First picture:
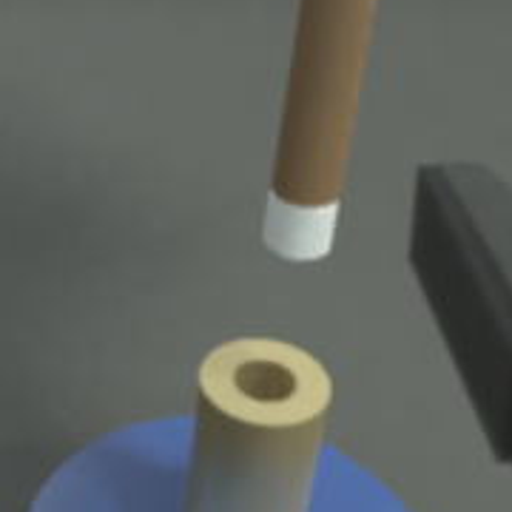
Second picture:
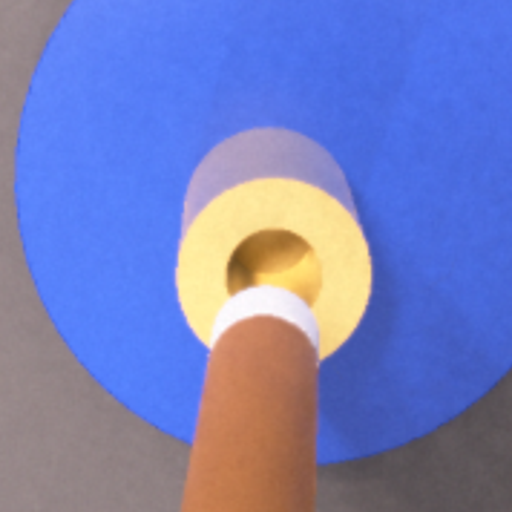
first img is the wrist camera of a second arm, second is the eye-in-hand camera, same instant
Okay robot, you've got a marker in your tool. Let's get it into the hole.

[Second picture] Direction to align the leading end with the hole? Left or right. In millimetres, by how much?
Right, 1.5 mm
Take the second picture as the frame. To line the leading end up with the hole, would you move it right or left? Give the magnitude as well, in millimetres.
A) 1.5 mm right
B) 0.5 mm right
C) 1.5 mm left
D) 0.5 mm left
A
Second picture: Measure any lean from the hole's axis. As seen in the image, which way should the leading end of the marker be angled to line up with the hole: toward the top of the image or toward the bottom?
bottom
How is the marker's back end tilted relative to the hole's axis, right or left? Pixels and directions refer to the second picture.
Left
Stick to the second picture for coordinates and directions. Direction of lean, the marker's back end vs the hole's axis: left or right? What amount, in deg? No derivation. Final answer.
Left, 3°
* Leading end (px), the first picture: (295, 246)
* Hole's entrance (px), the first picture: (265, 380)
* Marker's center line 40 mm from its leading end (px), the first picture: (331, 36)
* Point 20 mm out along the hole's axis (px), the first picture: (279, 296)
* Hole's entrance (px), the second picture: (273, 277)
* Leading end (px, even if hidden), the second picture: (266, 336)
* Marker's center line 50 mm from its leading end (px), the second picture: (249, 504)
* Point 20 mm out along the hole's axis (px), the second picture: (277, 315)
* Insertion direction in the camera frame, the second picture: [0.00, -0.42, 0.91]
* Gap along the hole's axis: 30.8 mm
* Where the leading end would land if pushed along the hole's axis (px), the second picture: (262, 275)
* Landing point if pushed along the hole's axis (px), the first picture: (272, 379)
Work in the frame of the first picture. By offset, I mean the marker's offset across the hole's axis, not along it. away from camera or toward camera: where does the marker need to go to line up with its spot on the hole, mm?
toward camera, 0.7 mm
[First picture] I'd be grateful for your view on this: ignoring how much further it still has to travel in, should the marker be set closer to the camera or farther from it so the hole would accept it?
closer
